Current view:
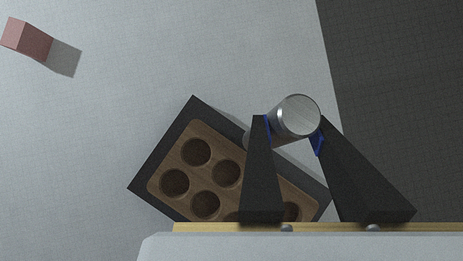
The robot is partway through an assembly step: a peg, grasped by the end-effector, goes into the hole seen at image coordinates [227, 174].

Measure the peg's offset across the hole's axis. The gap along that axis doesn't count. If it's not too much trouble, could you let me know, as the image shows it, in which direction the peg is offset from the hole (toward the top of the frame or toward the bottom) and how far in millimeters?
Toward the top of the frame, 38.1 mm

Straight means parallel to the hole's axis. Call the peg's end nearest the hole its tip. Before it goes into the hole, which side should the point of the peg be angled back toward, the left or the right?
It should be angled back toward the right.

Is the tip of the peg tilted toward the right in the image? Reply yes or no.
no

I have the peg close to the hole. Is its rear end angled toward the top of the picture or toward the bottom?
Top

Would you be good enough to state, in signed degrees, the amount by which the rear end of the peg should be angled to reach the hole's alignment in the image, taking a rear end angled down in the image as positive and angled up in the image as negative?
+9°

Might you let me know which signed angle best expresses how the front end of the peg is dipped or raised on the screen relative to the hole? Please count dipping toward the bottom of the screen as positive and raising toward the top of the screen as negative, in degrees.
+9°

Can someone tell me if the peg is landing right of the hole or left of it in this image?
It's landing right of it.

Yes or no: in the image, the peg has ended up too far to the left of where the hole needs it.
No
